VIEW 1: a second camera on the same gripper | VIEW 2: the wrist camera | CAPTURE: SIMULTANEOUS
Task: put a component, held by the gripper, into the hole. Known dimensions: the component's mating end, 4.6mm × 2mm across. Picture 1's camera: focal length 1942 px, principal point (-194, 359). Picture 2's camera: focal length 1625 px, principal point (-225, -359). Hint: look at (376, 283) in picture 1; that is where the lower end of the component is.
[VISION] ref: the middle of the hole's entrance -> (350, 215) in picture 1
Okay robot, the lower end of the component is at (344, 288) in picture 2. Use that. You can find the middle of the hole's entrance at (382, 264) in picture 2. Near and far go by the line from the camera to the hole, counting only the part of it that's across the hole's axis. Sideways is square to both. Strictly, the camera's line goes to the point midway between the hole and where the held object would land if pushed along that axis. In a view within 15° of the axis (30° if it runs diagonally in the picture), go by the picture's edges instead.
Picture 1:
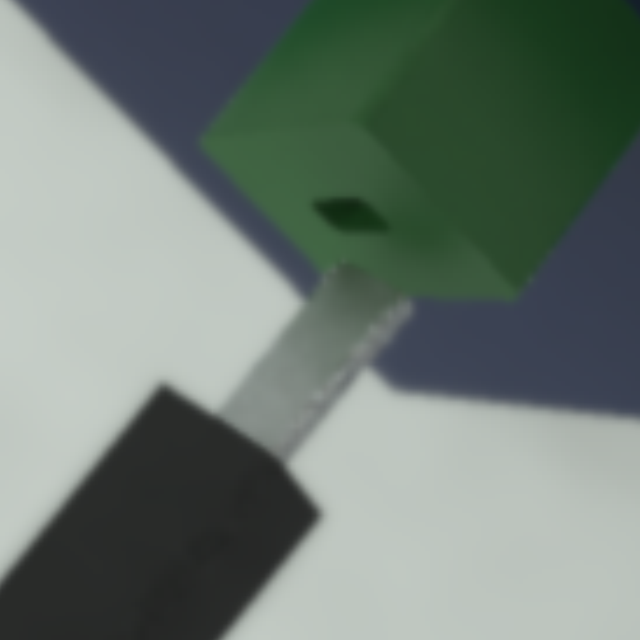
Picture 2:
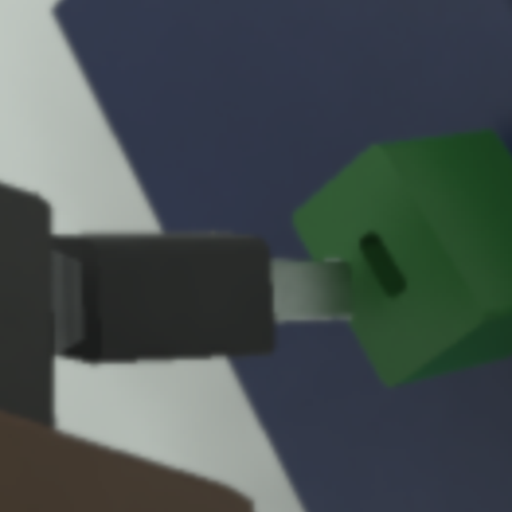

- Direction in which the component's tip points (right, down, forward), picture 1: [0.64, -0.77, 0.03]
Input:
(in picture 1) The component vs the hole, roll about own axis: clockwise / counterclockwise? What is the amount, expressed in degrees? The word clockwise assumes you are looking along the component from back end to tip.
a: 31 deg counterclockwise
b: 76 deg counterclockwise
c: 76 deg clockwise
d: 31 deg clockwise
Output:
d
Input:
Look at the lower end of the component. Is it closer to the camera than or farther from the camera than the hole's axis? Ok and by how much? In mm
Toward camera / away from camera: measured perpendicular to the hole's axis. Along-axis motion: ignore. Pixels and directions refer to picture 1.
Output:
Farther, 2 mm
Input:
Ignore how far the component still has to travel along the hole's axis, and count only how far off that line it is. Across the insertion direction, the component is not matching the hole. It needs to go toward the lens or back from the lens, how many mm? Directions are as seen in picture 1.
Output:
Toward the lens, 2 mm.
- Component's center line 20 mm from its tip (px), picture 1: (132, 583)
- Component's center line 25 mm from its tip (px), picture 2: (94, 296)
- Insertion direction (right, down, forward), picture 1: [0.63, -0.76, 0.17]
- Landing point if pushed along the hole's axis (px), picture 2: (357, 285)
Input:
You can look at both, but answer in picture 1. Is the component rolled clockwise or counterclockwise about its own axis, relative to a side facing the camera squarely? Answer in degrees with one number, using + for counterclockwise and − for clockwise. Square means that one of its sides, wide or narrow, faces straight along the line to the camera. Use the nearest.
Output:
31
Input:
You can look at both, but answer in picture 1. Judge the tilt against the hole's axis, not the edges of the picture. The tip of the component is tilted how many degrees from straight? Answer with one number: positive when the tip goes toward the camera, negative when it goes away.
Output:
+8°
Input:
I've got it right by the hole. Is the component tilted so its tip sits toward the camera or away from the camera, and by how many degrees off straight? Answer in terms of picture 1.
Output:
Tip toward the camera, 8°
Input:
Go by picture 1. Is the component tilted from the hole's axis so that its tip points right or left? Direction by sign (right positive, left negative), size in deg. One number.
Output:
2
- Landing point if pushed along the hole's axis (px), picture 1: (393, 261)
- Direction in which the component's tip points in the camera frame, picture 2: [0.91, 0.13, 0.39]
